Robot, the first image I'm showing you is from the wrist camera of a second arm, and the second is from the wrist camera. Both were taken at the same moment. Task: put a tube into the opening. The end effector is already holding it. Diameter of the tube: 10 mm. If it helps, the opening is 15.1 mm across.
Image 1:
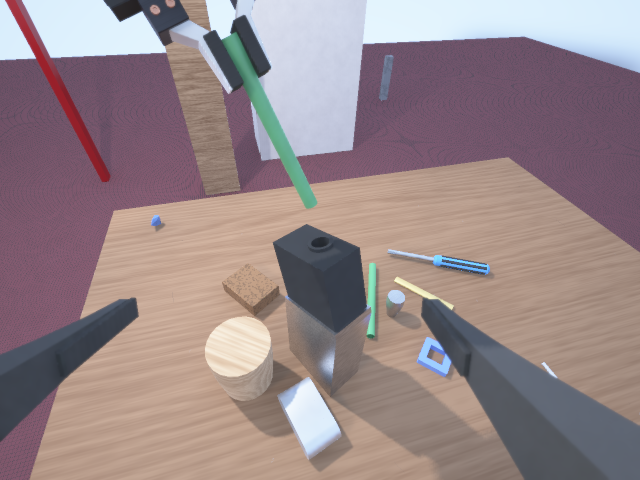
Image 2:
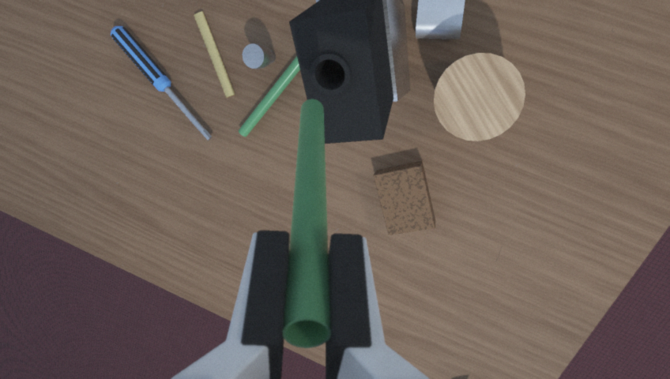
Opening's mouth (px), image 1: (320, 242)
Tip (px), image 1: (311, 204)
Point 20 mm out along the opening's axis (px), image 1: (316, 219)
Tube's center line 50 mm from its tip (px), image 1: (281, 143)
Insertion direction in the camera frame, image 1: [0.16, 0.84, 0.51]
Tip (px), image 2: (312, 109)
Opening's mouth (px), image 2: (329, 74)
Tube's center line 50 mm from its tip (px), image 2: (310, 170)
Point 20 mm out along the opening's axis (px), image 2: (320, 89)
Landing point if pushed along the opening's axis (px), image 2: (327, 86)
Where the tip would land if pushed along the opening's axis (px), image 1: (318, 238)

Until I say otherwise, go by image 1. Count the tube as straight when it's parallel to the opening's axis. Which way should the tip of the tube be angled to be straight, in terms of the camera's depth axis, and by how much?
Toward the camera, 5.1°

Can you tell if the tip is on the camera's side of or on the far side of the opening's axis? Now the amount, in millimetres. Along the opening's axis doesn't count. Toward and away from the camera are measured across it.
Far side, 6.0 mm

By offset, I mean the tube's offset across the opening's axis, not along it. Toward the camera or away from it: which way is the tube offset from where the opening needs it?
Away

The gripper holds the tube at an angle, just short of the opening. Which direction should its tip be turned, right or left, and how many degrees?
Left, 13.3 degrees

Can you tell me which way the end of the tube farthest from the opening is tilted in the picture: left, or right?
Left

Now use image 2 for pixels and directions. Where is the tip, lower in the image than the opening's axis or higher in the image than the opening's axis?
Lower
